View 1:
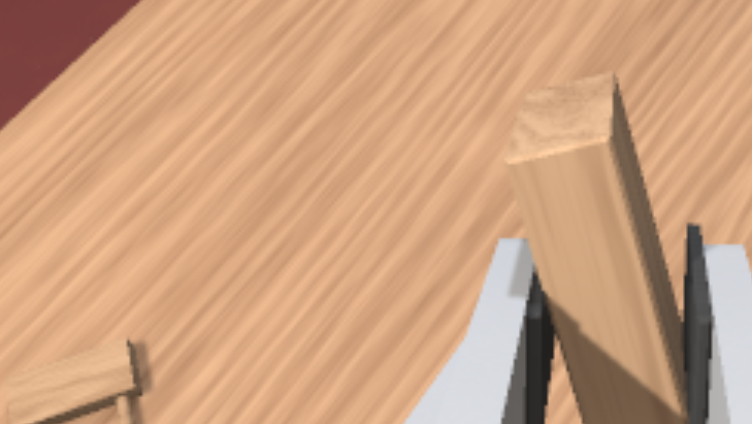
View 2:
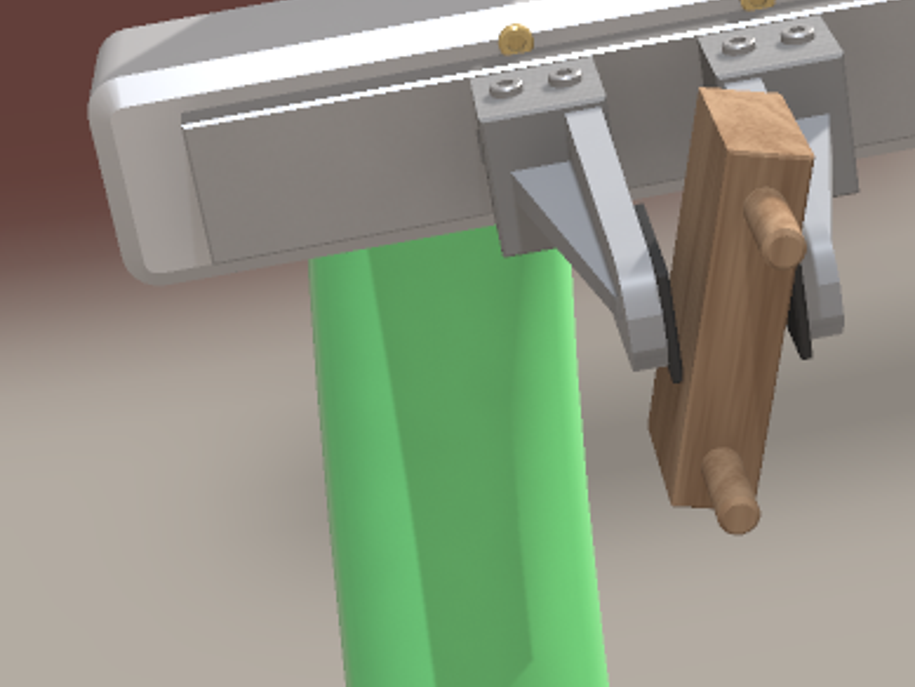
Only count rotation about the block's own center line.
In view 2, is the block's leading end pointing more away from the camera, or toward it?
Toward
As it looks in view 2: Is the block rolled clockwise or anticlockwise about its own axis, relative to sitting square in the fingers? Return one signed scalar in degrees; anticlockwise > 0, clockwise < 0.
-15.8
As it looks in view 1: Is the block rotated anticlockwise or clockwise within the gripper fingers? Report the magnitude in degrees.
15.8° anticlockwise
